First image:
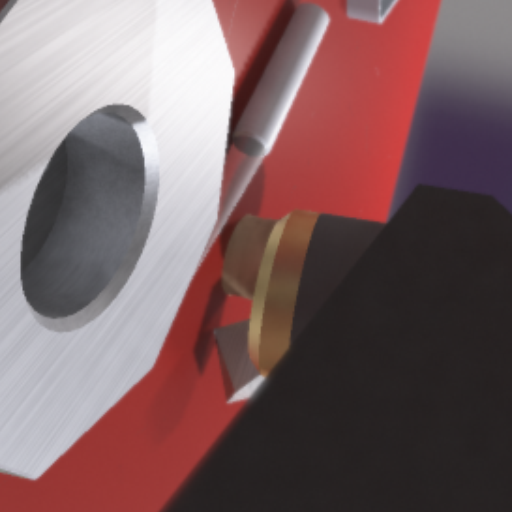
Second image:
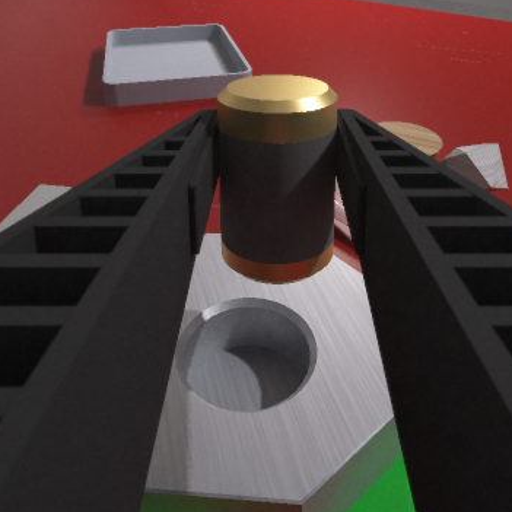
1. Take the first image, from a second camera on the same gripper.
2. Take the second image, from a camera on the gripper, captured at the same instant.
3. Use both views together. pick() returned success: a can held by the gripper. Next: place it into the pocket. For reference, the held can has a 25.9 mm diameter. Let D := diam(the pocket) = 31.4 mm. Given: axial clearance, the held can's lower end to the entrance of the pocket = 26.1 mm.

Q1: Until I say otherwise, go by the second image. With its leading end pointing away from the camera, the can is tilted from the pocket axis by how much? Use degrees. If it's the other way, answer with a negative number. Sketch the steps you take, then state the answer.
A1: If it were straight, the can would be seen about 52° from end-on
It's seen about 58° from end-on
Its rear end leans 58 - 52 = 6° away from the camera, so its leading end points toward the camera
=> -6

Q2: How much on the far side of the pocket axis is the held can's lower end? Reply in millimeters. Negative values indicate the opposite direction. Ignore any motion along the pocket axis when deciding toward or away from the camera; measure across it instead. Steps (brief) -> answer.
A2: The second image: leading end at (277, 256), pocket at (246, 348)
The first image: leading end at (268, 289), pocket at (100, 216)
Let g be the gap along the axis, d the offset away from the second image's camera, and s the offset to the right in the second image
s ≈ 7.4 mm
In the second image it looks 19.1 mm out along the axis: 0.69 g + 0.73 d - 0.03 s = 19.1
In the first image it looks 25.5 mm out along the axis: 0.88 g + 0.41 d + 0.22 s = 25.5
Solving: g = 26.4 mm, d = 1.5 mm
=> 1.5

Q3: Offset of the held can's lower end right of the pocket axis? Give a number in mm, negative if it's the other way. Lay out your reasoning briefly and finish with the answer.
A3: Leading end at (277, 256), pocket at (246, 348)
Gap along the axis ≈ 26.1 mm
Pushed straight in, it lands at (276, 341)
Its miss has a component of 29.9 px right
Scale that way ≈ 4.03 px/mm
Offset = 29.9 / 4.03 = 7.4 mm
=> 7.4

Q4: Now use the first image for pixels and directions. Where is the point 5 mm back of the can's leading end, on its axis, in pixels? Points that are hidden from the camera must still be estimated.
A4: (300, 293)

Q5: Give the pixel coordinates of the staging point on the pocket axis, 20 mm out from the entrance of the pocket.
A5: (229, 243)

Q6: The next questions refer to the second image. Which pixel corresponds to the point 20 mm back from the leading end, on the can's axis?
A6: (277, 176)

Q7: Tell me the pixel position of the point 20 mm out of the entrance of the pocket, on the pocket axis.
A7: (245, 283)

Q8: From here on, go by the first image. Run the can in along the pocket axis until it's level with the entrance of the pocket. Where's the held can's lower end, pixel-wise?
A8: (107, 255)

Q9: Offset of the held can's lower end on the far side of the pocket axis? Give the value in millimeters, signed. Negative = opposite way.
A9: 5.4

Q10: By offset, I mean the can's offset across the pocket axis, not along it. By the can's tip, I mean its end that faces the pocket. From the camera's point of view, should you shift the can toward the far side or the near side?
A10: The near side

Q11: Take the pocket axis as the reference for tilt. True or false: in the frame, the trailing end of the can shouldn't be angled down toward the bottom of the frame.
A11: False
